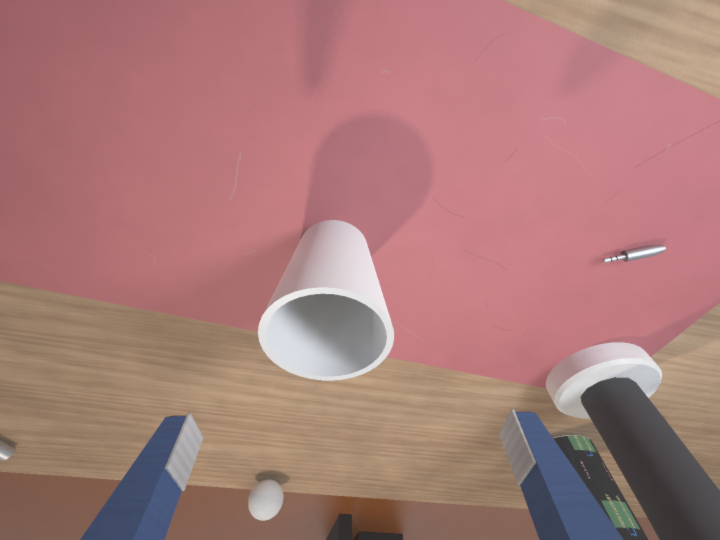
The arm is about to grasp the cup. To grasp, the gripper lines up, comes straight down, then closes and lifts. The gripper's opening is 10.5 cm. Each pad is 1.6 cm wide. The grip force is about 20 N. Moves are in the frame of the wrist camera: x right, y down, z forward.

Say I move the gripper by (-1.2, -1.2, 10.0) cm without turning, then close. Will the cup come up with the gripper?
No
